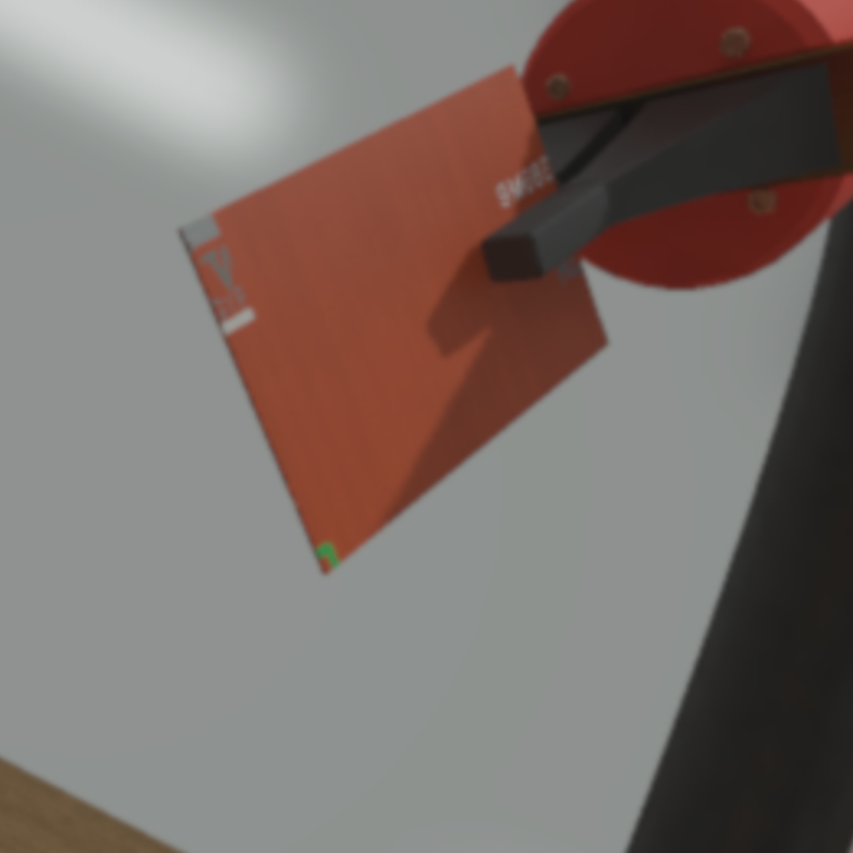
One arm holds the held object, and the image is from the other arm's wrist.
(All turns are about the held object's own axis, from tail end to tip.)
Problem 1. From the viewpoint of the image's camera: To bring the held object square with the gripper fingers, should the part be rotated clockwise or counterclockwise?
clockwise
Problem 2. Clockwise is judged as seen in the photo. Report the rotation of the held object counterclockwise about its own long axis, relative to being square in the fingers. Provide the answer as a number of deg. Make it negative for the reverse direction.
7
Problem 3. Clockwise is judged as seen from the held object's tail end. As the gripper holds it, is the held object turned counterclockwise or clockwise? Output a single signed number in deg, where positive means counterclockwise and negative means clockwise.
-7
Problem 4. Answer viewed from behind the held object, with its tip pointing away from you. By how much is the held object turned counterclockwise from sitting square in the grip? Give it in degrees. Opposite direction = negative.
-7
